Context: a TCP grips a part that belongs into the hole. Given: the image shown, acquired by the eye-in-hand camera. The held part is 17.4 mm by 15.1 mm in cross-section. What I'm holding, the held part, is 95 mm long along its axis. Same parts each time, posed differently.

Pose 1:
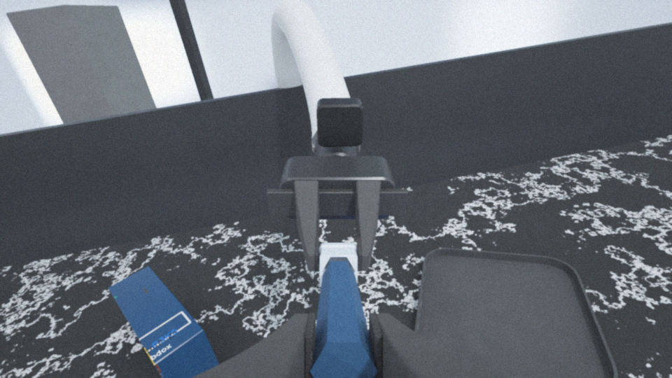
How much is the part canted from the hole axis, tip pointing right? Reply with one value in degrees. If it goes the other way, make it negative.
0
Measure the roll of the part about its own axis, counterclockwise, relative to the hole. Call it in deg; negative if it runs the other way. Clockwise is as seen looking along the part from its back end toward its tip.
0
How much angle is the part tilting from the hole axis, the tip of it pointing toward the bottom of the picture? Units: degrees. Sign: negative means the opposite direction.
0
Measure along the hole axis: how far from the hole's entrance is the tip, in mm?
Unclear when looking along the axis: roughly 0 to 21 mm. A look from the side would settle it.

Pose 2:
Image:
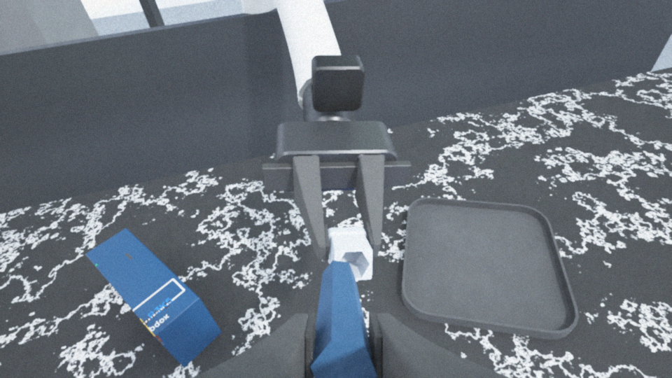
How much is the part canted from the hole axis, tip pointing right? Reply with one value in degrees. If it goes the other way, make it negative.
+2
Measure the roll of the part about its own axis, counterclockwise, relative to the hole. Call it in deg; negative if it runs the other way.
-9
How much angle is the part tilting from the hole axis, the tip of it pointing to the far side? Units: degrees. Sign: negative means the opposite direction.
+14
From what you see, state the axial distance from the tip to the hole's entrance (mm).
6.1 mm

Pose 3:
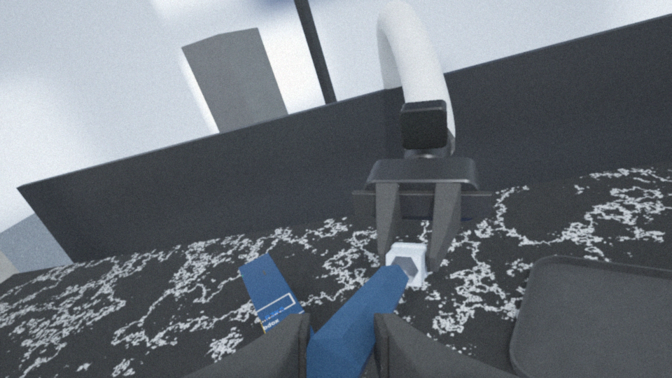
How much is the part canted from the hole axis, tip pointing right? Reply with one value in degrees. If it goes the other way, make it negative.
-1
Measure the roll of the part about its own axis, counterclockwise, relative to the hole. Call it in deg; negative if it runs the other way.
+10
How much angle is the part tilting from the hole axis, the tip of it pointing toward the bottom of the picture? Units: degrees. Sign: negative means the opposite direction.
+2
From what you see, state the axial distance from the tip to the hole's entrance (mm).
28.8 mm

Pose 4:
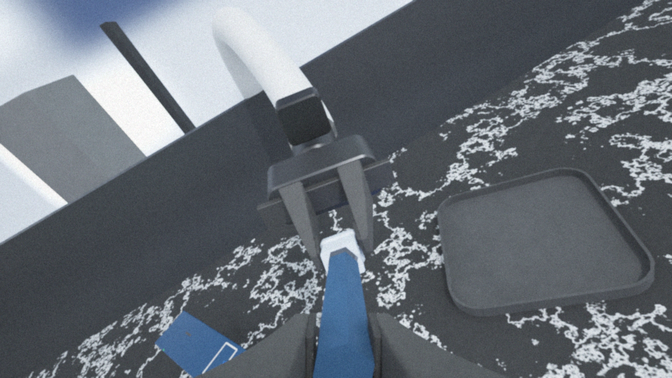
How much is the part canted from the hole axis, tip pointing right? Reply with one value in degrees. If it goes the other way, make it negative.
0
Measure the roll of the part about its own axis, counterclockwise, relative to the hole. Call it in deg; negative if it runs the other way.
0
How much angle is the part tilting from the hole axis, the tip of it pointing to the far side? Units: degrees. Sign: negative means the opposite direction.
0
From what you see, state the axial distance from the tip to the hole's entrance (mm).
10.7 mm

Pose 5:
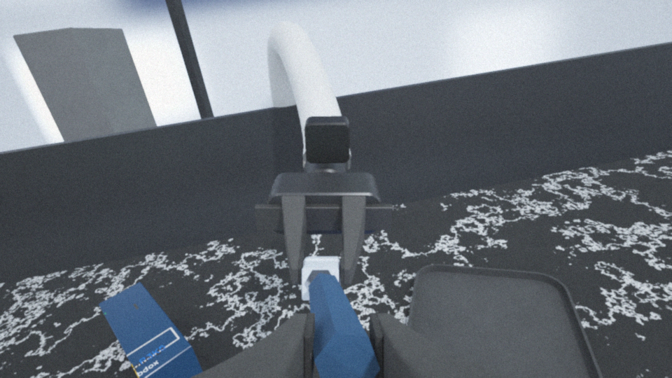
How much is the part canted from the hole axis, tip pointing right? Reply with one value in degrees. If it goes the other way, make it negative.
-5
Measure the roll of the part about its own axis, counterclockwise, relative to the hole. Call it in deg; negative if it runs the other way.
-10
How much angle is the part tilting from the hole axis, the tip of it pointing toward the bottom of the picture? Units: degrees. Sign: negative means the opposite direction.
+2
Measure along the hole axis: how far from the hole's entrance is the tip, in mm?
Unclear when looking along the axis: roughly 4 to 25 mm. A look from the side would settle it.
